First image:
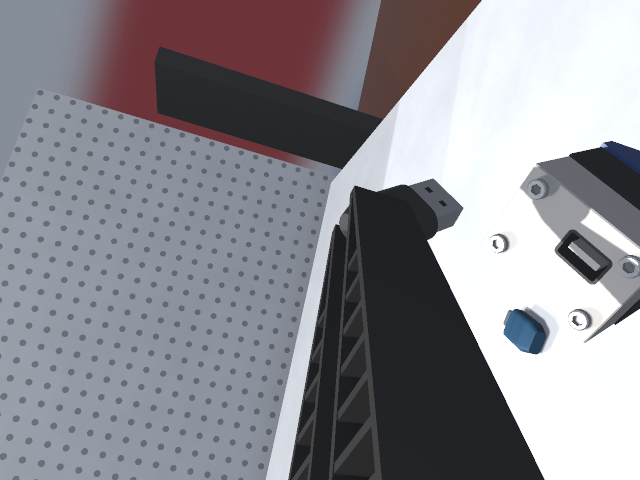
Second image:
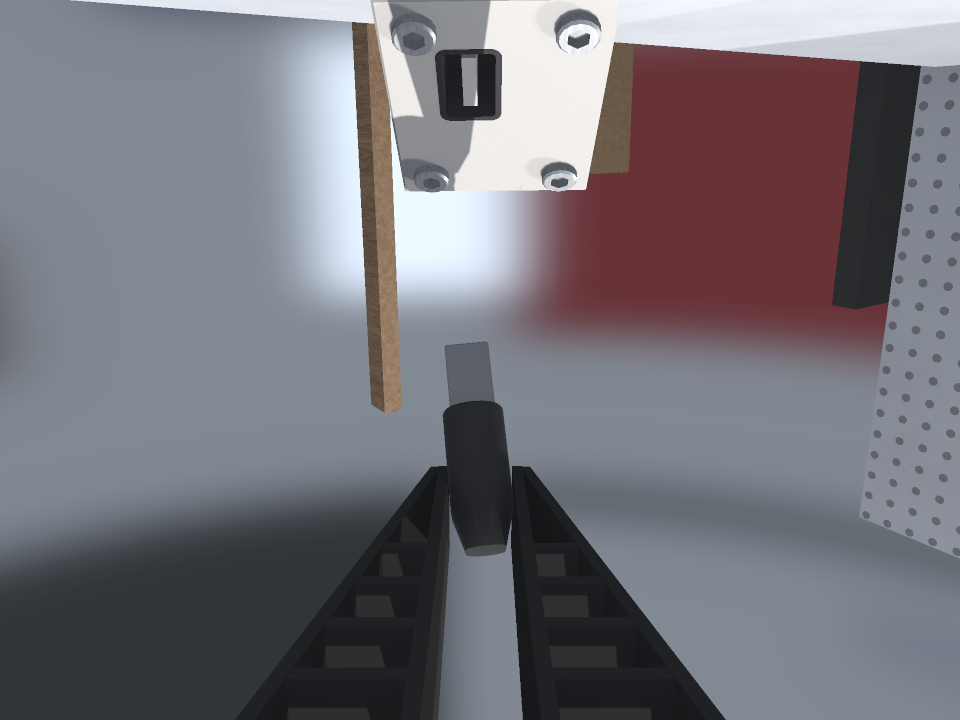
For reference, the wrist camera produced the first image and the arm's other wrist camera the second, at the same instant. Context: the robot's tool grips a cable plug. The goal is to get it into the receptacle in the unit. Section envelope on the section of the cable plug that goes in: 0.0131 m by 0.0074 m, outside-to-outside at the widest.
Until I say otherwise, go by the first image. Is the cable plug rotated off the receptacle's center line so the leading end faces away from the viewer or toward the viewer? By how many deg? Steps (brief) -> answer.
Leading end at (443, 202)
10 mm back along its center line: (418, 210)
If it were straight, that would be at (420, 207)
The difference has a component of 2.4 px away from the viewer
At about 2.81 px/mm, that's 2.4 / 2.81 = 0.9 mm
Its rear end leans asin(0.9 / 10) = 5° that way, so its leading end points toward the viewer
Answer: 5 degrees toward
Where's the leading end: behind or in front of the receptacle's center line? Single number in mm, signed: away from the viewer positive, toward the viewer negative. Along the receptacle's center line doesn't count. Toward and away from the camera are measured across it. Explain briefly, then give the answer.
The first image: leading end at (443, 202), receptacle at (582, 256)
The second image: leading end at (466, 357), receptacle at (469, 86)
Let g be the gap along the axis, d the offset away from the first image's camera, and s the offset downward in the first image
s ≈ -27.8 mm
In the first image it looks 24.8 mm out along the axis: 0.48 g + 0.86 d + 0.14 s = 24.8
In the second image it looks 45.1 mm out along the axis: 0.74 g + 0.32 d - 0.58 s = 45.1
Solving: g = 32.6 mm, d = 15.2 mm
Answer: 15.2
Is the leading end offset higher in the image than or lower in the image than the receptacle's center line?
Higher
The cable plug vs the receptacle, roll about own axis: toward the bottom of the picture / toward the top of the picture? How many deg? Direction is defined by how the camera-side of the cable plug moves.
1 degree down
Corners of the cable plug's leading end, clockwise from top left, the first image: (433, 177), (464, 207), (453, 226), (423, 196)
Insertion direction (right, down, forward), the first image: [0.76, -0.20, 0.62]
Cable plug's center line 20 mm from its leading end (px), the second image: (477, 467)
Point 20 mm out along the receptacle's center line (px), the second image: (468, 195)
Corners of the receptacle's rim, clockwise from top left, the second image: (441, 54), (495, 53), (495, 116), (446, 116)
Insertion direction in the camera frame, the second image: [0.00, -0.92, 0.39]
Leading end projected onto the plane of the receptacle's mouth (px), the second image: (467, 203)
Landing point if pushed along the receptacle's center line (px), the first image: (506, 186)
